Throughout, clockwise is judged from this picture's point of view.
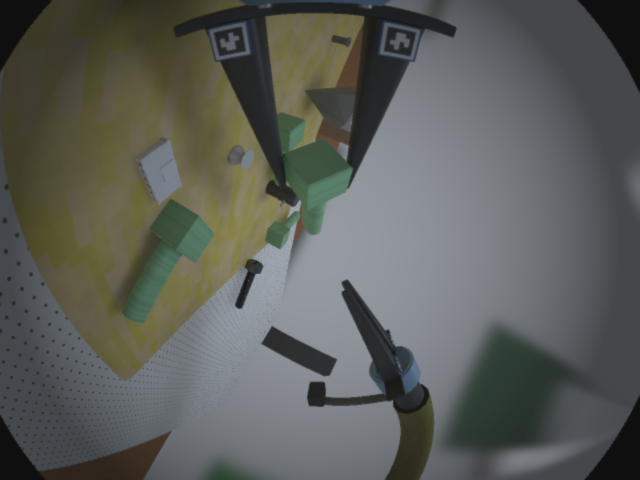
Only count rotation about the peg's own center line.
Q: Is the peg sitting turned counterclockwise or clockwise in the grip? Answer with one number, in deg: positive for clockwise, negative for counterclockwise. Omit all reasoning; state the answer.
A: -31.4
